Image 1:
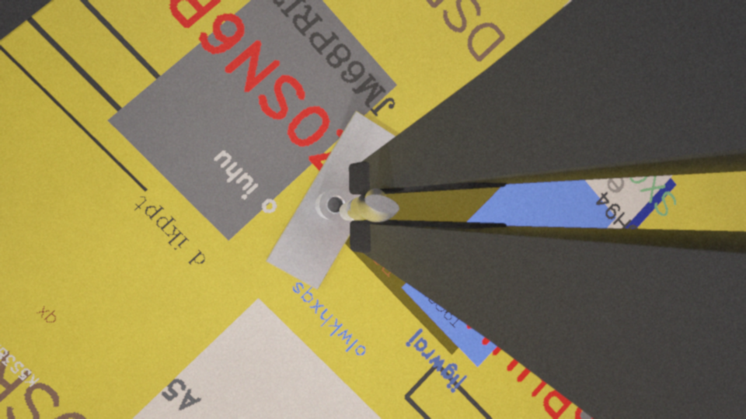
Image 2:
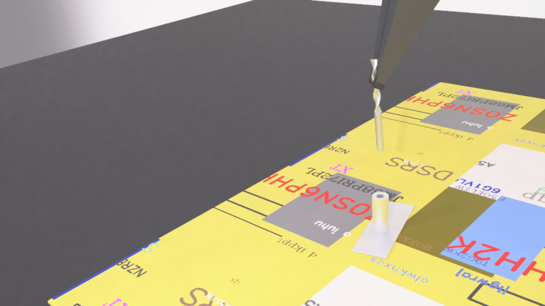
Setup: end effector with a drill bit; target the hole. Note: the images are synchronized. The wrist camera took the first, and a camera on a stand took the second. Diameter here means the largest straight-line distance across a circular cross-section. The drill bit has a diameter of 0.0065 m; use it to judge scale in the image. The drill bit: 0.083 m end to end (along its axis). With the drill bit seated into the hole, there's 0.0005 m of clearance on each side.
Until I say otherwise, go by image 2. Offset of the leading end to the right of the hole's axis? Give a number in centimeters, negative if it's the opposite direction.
0.05

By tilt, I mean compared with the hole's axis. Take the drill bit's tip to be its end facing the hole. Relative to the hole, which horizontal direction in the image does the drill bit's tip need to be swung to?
Left

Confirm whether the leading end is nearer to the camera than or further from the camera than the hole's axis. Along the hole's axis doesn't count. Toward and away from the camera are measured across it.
Nearer

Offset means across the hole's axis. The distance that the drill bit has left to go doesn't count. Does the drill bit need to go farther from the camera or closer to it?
Farther from the camera, by 2.9 mm.

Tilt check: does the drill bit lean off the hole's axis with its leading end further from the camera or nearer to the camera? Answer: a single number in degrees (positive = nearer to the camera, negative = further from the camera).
1
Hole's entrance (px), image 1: (335, 204)
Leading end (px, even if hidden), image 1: (348, 211)
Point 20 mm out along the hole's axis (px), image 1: (340, 204)
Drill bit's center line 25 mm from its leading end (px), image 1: (354, 210)
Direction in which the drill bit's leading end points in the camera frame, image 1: [-0.13, 0.02, 0.99]
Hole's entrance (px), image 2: (380, 195)
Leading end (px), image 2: (380, 149)
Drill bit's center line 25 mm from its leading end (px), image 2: (378, 123)
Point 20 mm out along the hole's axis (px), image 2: (380, 176)
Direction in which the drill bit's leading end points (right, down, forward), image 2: [0.14, 0.91, 0.39]
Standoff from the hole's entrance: 4.81 cm
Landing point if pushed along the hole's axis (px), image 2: (380, 197)
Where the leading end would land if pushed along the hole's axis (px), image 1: (335, 210)
